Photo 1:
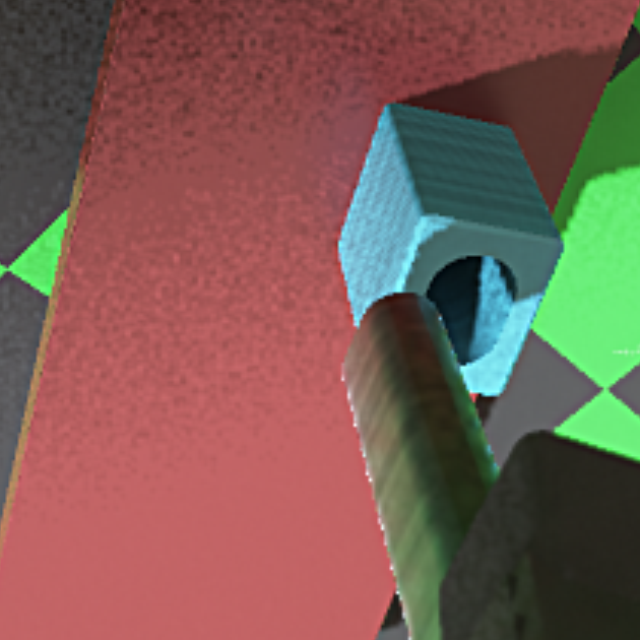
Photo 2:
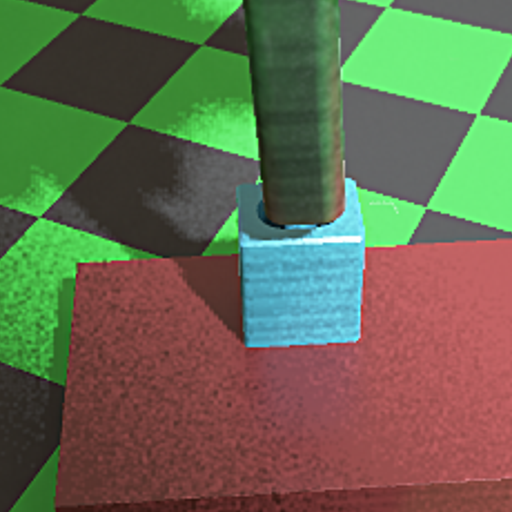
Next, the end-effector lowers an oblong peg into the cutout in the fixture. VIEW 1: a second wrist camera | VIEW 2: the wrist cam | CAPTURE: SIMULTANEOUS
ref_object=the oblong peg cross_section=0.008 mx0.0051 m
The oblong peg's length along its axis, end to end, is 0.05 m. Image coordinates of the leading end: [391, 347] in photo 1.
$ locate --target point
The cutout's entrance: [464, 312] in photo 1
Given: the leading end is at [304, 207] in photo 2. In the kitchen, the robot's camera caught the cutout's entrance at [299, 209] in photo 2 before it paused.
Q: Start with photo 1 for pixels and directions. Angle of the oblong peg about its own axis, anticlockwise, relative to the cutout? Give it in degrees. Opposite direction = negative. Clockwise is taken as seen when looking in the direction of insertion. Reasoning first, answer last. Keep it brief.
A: Across its leading end, its midline runs from [352, 338] to [429, 356]
Matched to the cutout, that would run from [351, 341] to [430, 353]
So it's rolled about 4° clockwise
=> -4
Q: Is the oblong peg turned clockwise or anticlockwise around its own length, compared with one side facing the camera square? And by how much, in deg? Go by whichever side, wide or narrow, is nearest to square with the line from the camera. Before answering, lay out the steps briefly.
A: Across its leading end, its midline runs from [352, 338] to [429, 356]
Square to the camera, that would run from [351, 360] to [431, 334]
So it's rolled about 35° clockwise
=> Clockwise, 35 deg
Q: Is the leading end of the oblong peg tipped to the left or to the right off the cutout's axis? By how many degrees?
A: Left, 2 deg
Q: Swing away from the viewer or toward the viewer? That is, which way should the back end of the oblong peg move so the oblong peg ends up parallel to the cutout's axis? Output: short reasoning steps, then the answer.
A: Leading end at [391, 347]
10 mm back along its center line: [421, 444]
If it were straight, that would be at [418, 452]
The difference has a component of 6.9 px toward the viewer
At about 13.46 px/mm, that's 6.9 / 13.46 = 0.5 mm
Its back end leans asin(0.5 / 10) = 3° that way, so its leading end points away from the viewer
=> Away
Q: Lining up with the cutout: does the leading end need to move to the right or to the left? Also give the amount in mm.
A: Right, 5.1 mm
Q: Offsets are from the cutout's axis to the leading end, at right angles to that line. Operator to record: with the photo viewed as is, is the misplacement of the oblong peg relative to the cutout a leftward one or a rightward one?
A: Leftward
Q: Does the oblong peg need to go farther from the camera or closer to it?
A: Farther from the camera, by 3.0 mm.
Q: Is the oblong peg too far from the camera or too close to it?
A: Too close to the camera, by 3.0 mm.
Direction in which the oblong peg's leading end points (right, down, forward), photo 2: [0.07, 0.74, 0.67]
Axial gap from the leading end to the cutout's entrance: 5.4 mm
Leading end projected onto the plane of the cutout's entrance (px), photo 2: [304, 247]
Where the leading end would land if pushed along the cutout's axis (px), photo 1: [378, 298]
